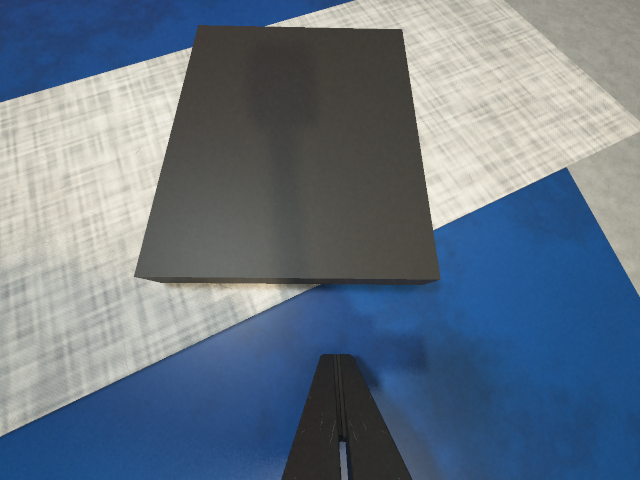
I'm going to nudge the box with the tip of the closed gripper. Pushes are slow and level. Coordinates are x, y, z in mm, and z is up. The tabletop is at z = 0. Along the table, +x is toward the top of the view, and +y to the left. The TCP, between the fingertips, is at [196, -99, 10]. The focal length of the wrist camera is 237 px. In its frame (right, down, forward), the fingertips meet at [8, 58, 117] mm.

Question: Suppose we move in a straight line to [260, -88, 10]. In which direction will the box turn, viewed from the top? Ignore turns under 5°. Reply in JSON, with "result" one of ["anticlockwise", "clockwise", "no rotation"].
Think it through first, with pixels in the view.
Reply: The push goes from [336, 356] to [314, 234].
In the view, it goes mostly up.
The center of mass is at [297, 139].
The push's line passes through the center of mass.
Pushing up, through the center of mass, slides it with almost no turn.
Answer: {"result": "no rotation"}

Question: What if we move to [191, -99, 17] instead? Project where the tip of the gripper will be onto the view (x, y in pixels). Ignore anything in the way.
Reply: [337, 370]
